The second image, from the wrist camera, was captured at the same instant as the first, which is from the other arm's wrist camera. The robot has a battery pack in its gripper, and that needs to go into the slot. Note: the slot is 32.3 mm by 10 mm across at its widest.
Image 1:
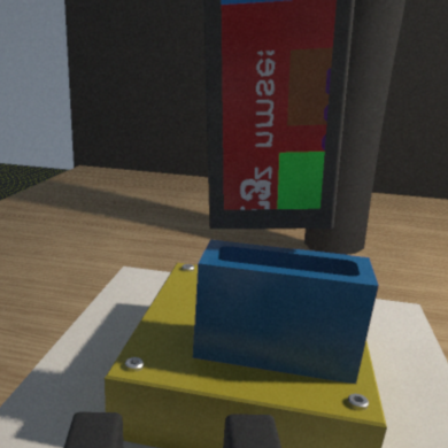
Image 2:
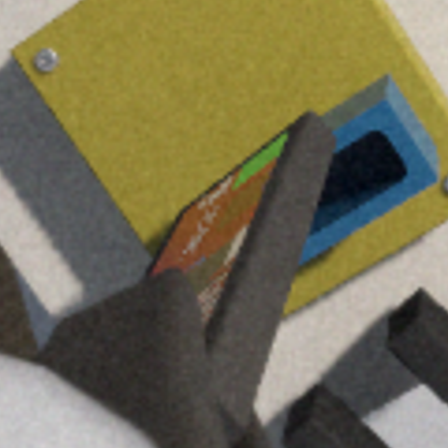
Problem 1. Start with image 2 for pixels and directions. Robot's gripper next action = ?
Swing the battery pack's back end 2° to the right and 5° toward the top of the picture, pivoting on its leading end. Twist it 6° clockwise, as seen from its back end. Move the battery pack 9.3 mm to the right and 4.8 mm toward the bottom of the picture. Then guide it straight in.

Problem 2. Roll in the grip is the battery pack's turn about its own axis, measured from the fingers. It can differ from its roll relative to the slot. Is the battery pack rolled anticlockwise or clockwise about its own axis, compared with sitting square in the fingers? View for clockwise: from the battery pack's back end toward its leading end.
Anticlockwise
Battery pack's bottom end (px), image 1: (270, 223)
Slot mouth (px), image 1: (286, 260)
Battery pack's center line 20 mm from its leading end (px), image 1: (272, 141)
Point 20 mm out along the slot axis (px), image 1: (298, 174)
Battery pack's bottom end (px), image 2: (256, 178)
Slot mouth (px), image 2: (313, 200)
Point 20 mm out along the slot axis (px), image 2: (305, 232)
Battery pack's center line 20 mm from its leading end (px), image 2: (237, 219)
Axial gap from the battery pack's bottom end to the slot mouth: 5.4 mm
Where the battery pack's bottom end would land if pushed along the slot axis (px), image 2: (259, 171)
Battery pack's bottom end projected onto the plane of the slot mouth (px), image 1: (267, 244)

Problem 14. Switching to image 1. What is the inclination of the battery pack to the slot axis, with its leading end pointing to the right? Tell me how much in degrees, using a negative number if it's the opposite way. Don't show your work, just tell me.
+5

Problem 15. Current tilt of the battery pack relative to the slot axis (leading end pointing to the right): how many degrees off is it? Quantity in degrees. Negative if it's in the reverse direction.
+5
